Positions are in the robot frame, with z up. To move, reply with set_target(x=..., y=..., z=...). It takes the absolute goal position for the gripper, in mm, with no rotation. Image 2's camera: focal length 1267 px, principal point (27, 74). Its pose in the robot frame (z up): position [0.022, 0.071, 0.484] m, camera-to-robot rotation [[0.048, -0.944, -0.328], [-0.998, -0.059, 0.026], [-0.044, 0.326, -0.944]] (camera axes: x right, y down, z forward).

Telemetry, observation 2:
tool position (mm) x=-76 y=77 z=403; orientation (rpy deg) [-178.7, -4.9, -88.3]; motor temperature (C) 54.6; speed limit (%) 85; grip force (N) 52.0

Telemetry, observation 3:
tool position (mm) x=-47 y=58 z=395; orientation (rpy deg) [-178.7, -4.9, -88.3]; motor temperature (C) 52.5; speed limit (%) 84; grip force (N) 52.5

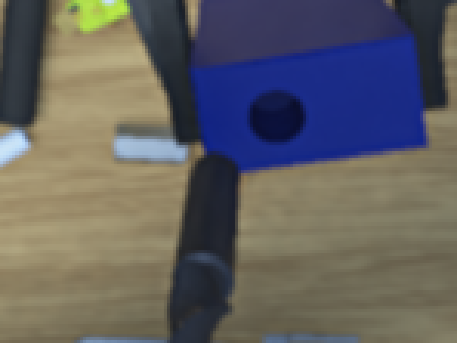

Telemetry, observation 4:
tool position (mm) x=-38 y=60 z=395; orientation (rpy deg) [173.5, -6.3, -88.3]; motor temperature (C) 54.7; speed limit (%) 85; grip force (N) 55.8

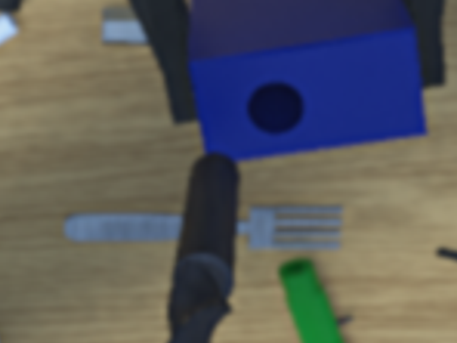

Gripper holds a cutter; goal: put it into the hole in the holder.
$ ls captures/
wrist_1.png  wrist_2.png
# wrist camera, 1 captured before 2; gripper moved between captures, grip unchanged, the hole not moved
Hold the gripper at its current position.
set_target(x=-38, y=60, z=395)
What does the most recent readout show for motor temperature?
54.7 C
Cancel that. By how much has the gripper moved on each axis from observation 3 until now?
x=9 y=2 z=0
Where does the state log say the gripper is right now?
x=-38 y=60 z=395
